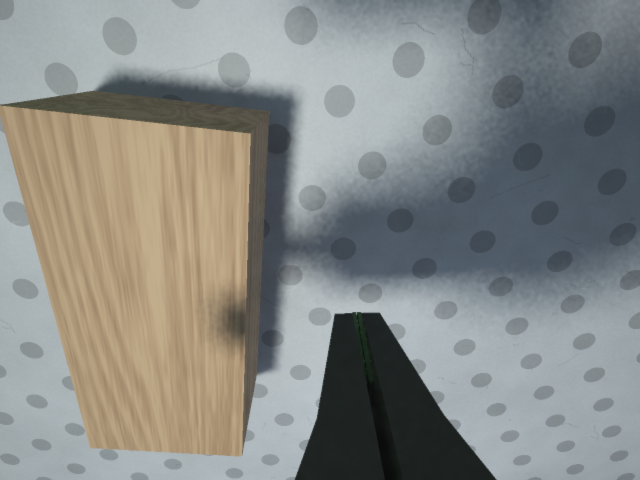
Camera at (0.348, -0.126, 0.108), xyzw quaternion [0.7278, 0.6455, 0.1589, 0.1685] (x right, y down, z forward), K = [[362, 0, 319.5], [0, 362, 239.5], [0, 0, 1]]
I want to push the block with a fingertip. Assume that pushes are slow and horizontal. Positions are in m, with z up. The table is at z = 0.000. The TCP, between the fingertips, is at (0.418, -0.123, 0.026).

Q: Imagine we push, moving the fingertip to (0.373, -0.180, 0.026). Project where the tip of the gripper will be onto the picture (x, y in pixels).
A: (103, 199)

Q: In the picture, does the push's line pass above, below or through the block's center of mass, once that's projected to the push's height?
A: Above it

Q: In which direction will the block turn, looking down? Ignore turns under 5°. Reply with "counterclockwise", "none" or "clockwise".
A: counterclockwise

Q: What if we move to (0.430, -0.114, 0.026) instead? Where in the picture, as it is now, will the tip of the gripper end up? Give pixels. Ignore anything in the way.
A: (386, 351)

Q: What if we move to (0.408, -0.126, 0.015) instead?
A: (340, 274)

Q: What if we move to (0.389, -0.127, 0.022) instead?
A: (330, 228)

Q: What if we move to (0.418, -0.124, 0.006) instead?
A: (346, 285)
